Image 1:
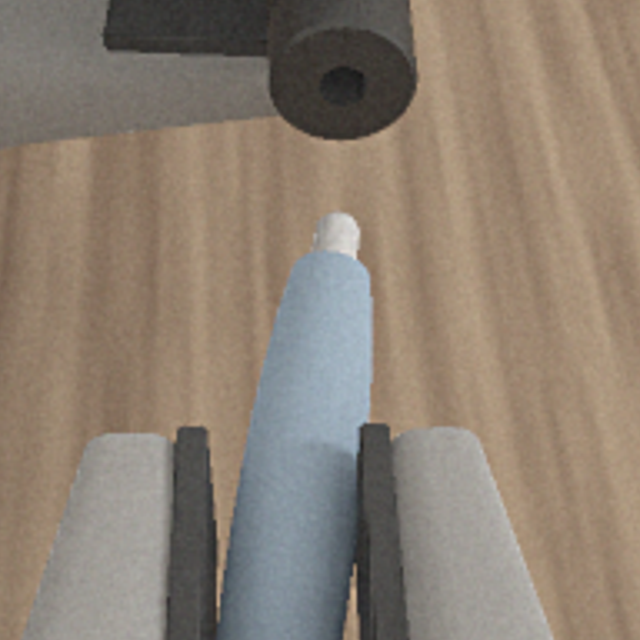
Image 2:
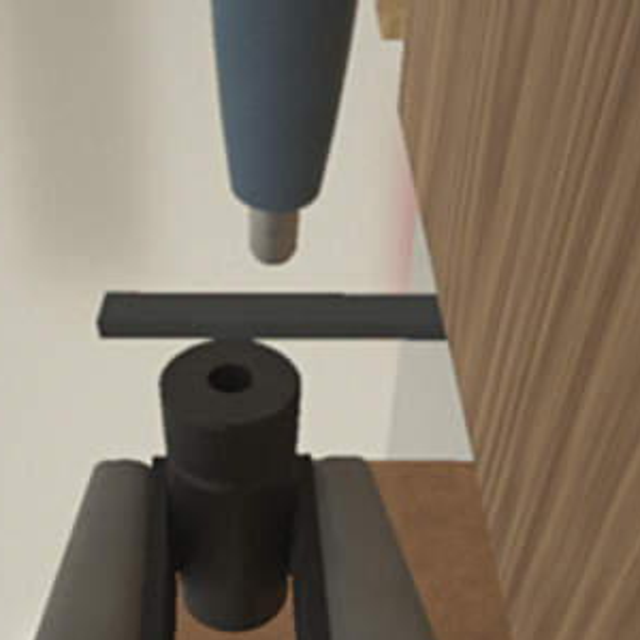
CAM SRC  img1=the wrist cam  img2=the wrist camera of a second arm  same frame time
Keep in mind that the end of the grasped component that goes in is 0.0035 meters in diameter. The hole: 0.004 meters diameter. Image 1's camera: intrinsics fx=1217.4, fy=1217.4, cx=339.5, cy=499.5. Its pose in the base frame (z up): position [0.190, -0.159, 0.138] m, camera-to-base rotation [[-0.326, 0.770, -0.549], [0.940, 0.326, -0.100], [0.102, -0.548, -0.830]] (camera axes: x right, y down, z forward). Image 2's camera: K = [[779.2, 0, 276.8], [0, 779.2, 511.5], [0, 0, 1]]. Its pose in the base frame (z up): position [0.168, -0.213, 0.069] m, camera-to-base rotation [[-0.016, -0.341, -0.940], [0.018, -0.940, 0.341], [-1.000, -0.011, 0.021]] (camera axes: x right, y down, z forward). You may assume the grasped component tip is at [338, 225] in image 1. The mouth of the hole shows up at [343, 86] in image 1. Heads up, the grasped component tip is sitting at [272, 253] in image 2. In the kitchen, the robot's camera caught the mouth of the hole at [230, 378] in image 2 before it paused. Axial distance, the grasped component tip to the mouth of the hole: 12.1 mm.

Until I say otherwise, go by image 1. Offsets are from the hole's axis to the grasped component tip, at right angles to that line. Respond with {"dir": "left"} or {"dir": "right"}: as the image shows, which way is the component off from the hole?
{"dir": "left"}

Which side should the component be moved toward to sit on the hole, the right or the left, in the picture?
right

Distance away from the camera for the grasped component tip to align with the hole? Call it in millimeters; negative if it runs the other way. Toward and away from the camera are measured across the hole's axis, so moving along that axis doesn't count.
-3.2

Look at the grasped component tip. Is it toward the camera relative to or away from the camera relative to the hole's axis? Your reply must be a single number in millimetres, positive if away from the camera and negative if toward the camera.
3.2

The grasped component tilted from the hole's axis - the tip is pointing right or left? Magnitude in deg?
Right, 8°

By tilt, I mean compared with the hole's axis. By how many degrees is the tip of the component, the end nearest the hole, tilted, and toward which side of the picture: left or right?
8° to the right
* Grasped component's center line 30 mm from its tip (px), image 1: [290, 561]
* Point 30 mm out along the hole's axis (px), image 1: [361, 384]
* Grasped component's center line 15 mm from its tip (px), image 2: [282, 33]
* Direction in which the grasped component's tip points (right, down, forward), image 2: [-0.04, 0.55, 0.84]
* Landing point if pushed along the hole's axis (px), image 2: [269, 384]
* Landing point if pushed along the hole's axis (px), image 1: [332, 118]

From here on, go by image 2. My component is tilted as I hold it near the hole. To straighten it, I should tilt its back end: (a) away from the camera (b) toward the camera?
a

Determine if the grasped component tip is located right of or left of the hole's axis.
Right

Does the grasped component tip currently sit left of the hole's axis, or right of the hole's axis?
Right

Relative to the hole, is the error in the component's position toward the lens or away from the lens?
Toward the lens
